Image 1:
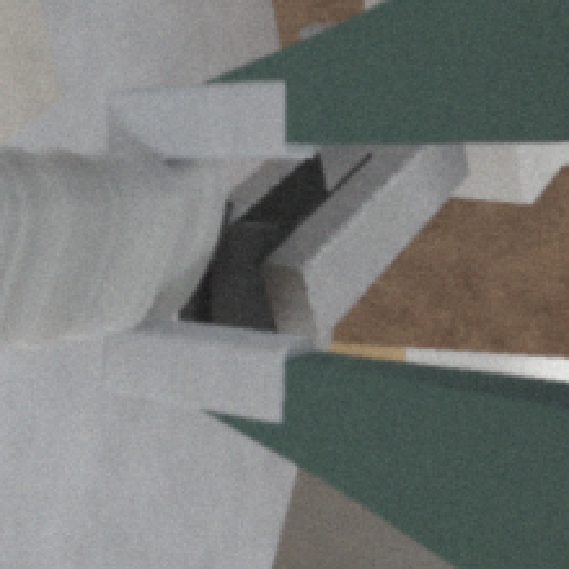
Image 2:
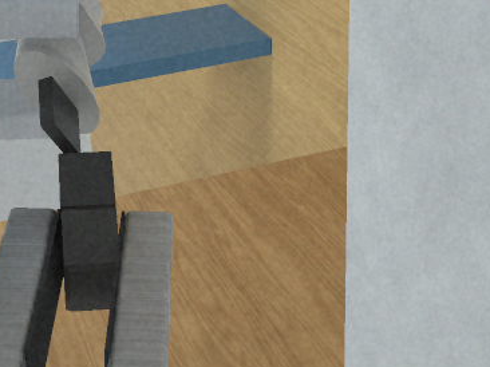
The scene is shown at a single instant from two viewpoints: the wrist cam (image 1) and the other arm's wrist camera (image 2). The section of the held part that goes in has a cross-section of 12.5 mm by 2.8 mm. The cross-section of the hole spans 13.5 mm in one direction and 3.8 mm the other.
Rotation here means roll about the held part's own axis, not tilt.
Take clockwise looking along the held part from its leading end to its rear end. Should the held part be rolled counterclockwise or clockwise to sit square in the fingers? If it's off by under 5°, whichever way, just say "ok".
clockwise
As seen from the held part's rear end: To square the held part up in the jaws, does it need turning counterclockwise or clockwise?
counterclockwise
